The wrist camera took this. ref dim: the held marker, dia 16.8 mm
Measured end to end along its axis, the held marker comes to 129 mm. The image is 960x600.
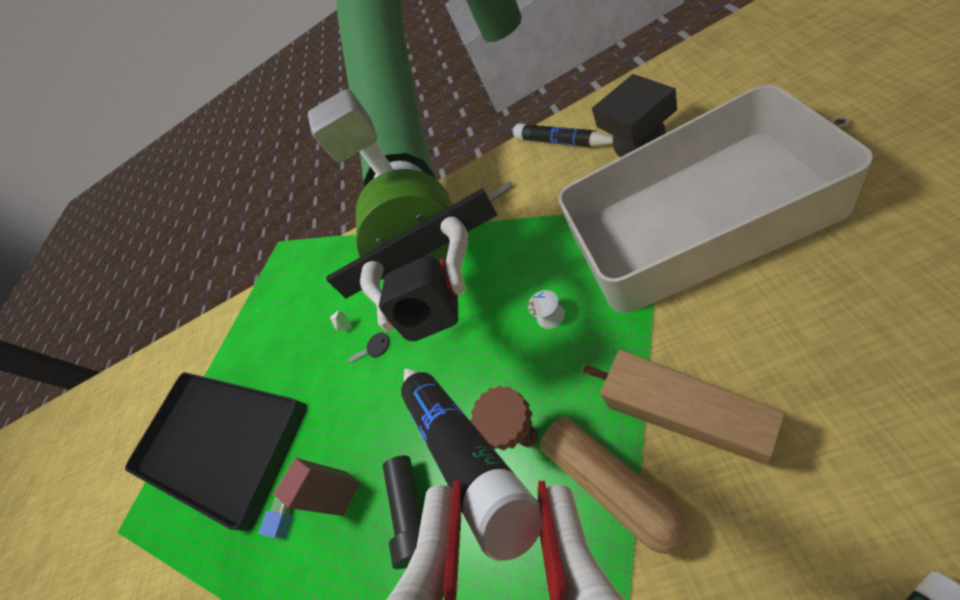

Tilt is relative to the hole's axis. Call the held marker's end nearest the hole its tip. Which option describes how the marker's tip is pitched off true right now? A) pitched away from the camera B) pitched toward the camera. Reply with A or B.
A
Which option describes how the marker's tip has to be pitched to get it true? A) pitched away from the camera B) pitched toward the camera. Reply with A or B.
B
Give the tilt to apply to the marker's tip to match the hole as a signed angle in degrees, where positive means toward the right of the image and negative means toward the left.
+12.5°
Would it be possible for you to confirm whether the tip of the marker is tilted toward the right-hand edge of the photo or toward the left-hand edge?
It is tilted toward the left-hand edge.
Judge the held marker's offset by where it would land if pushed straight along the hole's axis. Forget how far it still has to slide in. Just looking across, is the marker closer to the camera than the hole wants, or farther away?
farther away
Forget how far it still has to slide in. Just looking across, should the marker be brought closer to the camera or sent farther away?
closer
